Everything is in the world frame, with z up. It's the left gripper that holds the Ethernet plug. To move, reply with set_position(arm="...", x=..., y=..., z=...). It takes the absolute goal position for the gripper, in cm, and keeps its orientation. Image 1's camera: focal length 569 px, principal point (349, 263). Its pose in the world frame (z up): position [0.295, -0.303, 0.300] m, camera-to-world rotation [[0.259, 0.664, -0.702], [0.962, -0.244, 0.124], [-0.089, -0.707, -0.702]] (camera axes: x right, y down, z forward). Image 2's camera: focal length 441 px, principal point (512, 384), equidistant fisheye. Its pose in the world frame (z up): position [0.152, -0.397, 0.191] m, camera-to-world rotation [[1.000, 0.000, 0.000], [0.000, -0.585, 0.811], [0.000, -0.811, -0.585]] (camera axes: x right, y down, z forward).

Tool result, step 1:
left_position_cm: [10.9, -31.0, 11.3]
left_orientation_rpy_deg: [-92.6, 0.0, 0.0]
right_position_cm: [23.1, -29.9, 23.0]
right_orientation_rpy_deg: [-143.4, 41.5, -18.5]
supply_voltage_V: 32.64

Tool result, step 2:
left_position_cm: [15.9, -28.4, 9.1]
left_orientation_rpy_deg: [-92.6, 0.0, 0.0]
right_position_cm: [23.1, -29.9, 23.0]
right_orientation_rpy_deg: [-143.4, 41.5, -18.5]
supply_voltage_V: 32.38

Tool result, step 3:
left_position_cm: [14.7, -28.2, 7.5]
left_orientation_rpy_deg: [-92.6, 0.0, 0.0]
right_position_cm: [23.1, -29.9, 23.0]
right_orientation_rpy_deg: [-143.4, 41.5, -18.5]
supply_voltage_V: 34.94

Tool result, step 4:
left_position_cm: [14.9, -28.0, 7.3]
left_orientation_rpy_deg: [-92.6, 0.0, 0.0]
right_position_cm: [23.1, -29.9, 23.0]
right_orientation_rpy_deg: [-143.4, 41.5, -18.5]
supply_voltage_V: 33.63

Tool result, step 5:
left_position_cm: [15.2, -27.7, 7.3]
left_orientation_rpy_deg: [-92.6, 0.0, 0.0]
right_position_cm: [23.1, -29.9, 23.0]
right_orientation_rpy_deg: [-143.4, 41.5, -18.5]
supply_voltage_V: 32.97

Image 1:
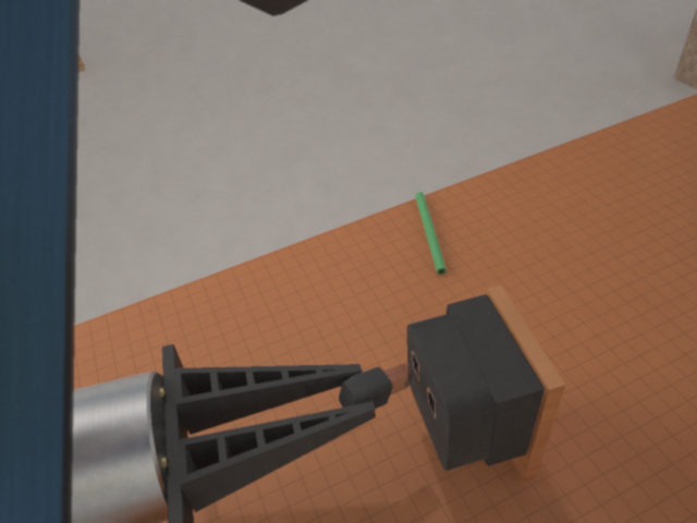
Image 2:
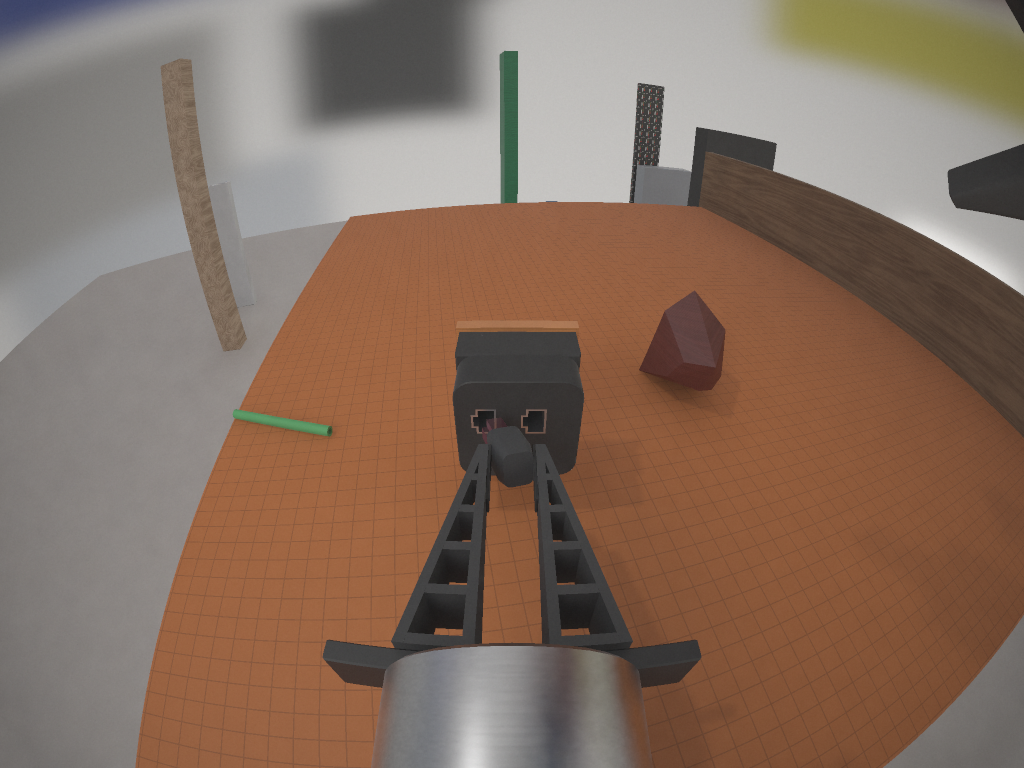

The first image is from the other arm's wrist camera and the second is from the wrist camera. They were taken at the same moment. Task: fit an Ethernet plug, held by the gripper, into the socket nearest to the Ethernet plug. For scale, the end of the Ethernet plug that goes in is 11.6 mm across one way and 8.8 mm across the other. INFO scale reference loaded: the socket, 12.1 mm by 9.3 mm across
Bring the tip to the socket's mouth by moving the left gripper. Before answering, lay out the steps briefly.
Now at [15.2, -27.7, 7.3]
Move by [-0.4, 0.6, 0.0]
x: 15.2 - 0.4 = 14.8
y: -27.7 + 0.6 = -27.1
z: 7.3 + 0.0 = 7.3
Answer: set_position(arm="left", x=14.8, y=-27.1, z=7.3)

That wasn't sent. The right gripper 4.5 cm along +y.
set_position(arm="right", x=23.1, y=-25.4, z=23.0)

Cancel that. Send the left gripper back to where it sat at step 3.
set_position(arm="left", x=14.7, y=-28.2, z=7.5)

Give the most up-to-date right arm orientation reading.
[-143.4, 41.5, -18.5]
